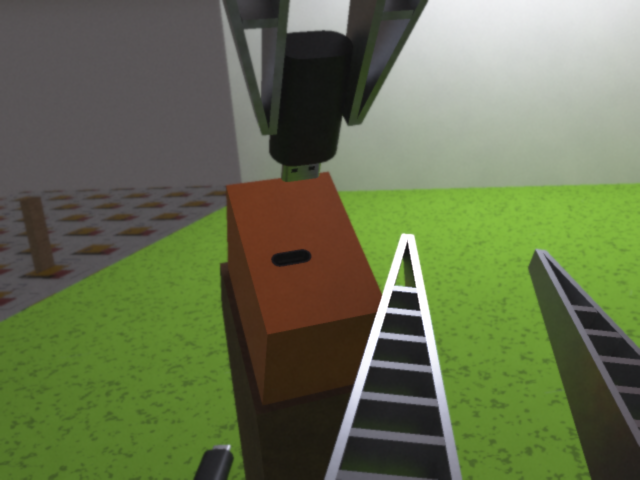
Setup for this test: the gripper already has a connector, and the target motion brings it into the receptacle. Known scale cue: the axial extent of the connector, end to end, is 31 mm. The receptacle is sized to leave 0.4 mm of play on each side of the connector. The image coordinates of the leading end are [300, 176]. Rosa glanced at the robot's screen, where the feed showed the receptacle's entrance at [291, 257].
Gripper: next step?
It's lined up and straight, so push it straight in.
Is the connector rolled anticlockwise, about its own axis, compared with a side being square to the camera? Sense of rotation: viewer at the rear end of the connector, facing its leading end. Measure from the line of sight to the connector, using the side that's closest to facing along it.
Yes
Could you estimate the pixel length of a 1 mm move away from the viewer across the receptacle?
3.2
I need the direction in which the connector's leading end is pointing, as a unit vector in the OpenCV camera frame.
[-0.10, 0.64, 0.76]
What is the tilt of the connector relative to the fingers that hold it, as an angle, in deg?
0.0
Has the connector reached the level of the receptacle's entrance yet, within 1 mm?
No
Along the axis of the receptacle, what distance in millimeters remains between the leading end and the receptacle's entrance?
27.3 mm
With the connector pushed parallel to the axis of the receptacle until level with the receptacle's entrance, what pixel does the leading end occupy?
[291, 257]
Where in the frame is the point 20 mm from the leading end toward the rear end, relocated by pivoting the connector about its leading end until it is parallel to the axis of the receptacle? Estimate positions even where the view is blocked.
[308, 98]
